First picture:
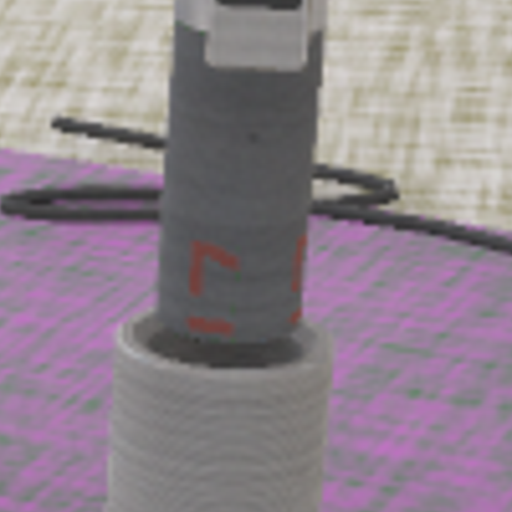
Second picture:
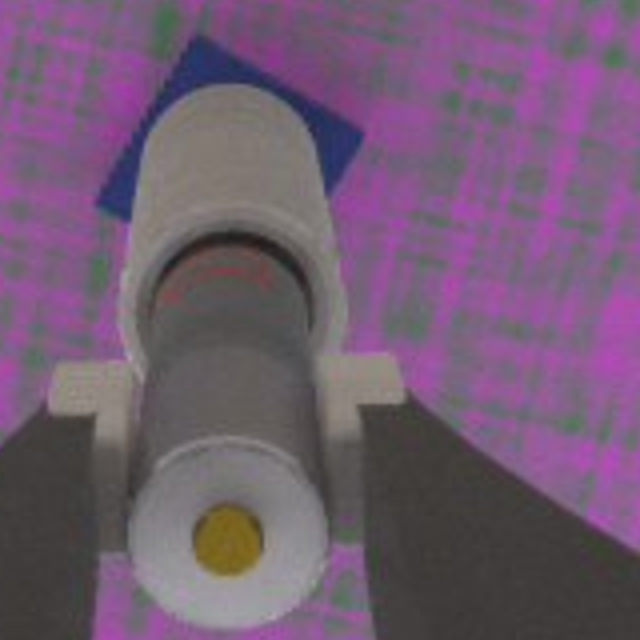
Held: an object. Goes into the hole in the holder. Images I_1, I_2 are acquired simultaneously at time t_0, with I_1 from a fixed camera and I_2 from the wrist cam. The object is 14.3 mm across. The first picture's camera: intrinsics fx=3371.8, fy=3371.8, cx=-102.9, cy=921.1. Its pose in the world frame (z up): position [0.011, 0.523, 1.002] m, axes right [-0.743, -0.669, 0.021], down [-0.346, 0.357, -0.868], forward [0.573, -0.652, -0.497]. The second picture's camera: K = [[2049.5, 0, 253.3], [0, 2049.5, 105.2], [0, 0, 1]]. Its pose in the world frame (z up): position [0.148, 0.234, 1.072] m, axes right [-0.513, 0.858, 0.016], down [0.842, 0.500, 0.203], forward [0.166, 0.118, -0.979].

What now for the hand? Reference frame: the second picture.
It's lined up and straight, so guide it straight in.

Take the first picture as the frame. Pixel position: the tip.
(227, 321)

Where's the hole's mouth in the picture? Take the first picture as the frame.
(225, 336)

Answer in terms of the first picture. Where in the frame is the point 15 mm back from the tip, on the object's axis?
(238, 171)

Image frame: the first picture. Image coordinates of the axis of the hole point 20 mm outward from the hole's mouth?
(240, 135)

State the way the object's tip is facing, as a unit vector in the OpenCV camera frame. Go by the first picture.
[-0.03, 0.87, 0.49]

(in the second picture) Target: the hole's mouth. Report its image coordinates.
(232, 314)

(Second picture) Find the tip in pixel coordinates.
(230, 318)

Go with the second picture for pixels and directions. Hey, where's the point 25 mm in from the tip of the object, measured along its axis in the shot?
(229, 411)

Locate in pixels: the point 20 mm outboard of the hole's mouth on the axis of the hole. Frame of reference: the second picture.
(234, 386)

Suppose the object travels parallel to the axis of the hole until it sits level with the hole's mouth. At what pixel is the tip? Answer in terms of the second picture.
(230, 313)

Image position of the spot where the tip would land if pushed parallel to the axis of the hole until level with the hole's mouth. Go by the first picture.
(226, 335)
